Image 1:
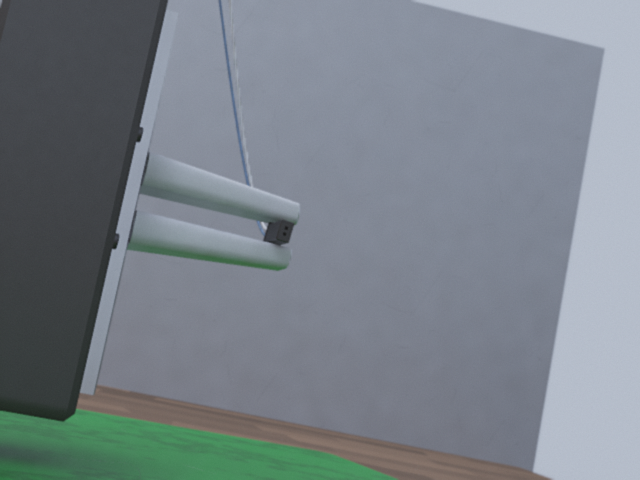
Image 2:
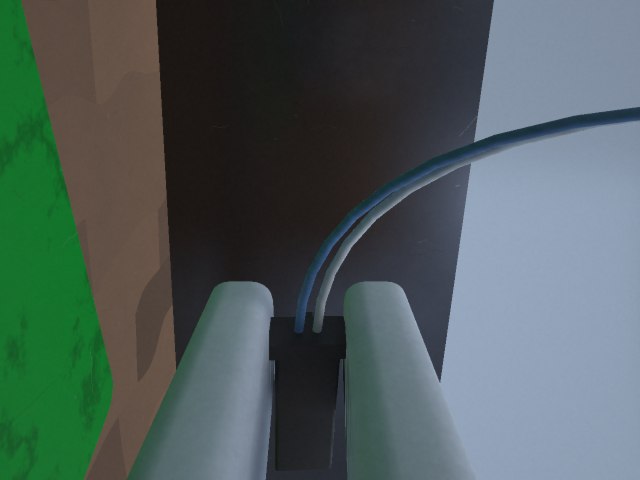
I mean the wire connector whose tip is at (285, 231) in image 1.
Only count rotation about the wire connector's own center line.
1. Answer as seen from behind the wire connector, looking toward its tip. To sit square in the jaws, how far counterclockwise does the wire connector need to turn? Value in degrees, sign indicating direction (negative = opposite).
-5

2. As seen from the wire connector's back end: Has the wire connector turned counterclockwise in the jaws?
Yes

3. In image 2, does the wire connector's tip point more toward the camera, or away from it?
Away

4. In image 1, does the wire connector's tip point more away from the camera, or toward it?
Toward
